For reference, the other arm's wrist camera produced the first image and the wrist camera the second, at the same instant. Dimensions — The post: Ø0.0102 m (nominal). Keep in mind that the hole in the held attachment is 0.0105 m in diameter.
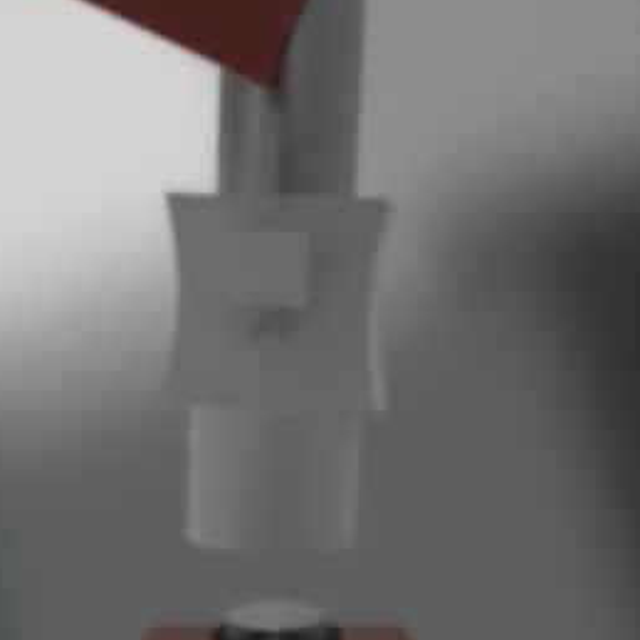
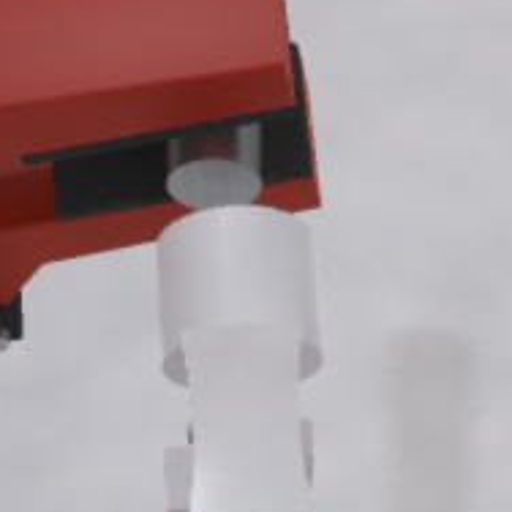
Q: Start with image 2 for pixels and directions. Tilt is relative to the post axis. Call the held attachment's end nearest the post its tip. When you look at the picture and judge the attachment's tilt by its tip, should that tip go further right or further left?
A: The tip should go further right.

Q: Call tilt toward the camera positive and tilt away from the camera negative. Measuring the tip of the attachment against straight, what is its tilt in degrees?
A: +3°

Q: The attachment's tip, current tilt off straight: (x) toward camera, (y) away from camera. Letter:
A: x

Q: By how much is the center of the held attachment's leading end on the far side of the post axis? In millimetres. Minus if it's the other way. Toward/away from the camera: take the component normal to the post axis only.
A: -1

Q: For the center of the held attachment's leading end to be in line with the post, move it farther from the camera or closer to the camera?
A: farther
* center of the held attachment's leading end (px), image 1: (270, 540)
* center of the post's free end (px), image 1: (276, 615)
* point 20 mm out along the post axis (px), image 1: (272, 416)
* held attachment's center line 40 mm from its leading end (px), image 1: (288, 120)
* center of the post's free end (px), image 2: (214, 185)
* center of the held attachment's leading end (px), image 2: (236, 242)
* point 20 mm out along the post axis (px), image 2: (214, 359)
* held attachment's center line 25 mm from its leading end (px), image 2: (248, 470)
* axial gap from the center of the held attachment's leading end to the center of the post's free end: 7 mm
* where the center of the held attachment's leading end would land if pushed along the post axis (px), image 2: (235, 181)
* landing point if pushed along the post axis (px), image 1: (272, 608)

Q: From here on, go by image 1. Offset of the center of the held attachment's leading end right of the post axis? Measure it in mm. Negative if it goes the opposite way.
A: 0
